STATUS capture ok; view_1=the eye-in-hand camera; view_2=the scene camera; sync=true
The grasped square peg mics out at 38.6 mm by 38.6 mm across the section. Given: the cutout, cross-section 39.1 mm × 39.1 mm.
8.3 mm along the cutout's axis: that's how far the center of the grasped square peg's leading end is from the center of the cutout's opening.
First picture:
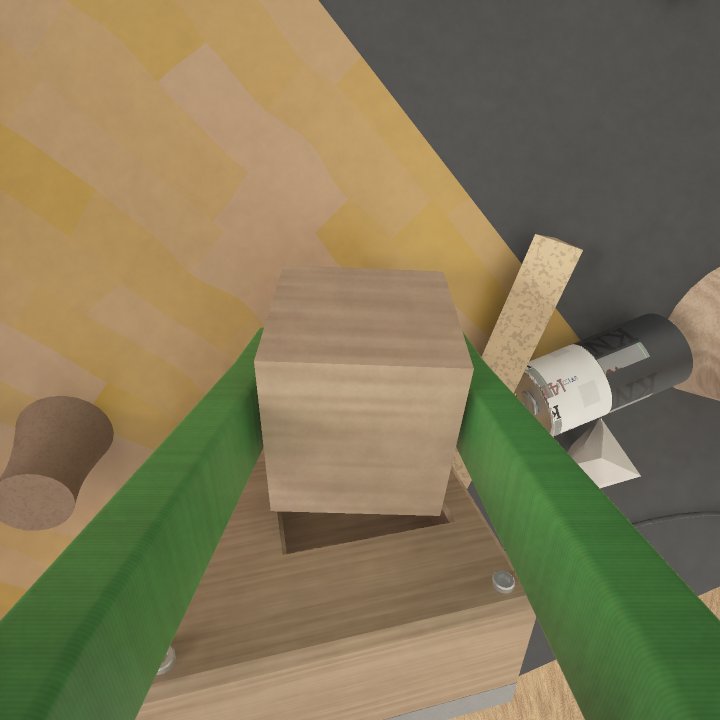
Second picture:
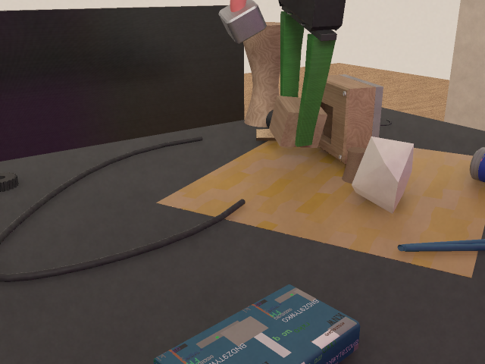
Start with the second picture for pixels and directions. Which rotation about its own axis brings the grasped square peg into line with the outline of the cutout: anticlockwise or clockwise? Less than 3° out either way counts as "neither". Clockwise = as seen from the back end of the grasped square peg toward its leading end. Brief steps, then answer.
Across its leading end, its midline runs from (310, 139) to (320, 106)
Matched to the cutout, that would run from (312, 140) to (318, 105)
So it's rolled about 14° clockwise
So: anticlockwise
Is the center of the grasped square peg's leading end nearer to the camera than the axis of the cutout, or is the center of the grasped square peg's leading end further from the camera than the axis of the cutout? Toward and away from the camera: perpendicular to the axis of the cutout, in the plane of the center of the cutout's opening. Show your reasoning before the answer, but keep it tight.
The second picture: leading end at (315, 123), cutout at (323, 122)
The first picture: leading end at (356, 450), cutout at (352, 477)
Let g be the gap along the axis, d the offset away from the second picture's camera, and s the offset downward in the second picture
s ≈ 0.3 mm
In the second picture it looks 8.1 mm out along the axis: 0.91 g + 0.42 d = 8.1
In the first picture it looks 1.1 mm across the axis (right is positive): 0.88 d - 0.48 s = 1.1
Solving: g = 8.2 mm, d = 1.4 mm
So: further
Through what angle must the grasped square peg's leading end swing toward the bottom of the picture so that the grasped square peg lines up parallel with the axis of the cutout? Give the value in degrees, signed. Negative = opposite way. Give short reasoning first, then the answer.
Leading end at (315, 123)
30 mm back along its center line: (289, 121)
If it were straight, that would be at (289, 125)
The difference has a component of 3.8 px toward the top of the picture
At about 0.97 px/mm, that's 3.8 / 0.97 = 3.9 mm
Its back end leans asin(3.9 / 30) = 7° that way, so its leading end points toward the bottom of the picture
So: -7
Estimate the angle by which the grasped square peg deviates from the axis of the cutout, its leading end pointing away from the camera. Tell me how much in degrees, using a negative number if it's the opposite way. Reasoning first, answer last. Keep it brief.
If it were straight, the grasped square peg would be seen about 66° from end-on
It's seen about 64° from end-on
Its back end leans 66 - 64 = 2° nearer to the camera, so its leading end points further from the camera
So: 2
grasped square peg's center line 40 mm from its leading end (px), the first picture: (363, 318)
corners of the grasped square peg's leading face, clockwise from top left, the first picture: (291, 399), (422, 403), (440, 515), (270, 511)
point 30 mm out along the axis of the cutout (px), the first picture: (352, 381)
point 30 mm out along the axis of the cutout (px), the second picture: (297, 124)
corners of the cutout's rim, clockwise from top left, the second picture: (316, 100), (332, 107), (330, 144), (314, 135)
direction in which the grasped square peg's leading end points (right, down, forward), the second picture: [0.95, 0.02, 0.32]
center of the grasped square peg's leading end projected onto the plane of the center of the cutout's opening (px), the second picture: (322, 122)
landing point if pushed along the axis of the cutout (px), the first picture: (356, 474)
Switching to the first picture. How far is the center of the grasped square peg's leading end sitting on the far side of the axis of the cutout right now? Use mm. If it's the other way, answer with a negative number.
1.0
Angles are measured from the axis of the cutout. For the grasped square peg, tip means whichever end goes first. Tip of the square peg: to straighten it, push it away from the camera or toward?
Toward
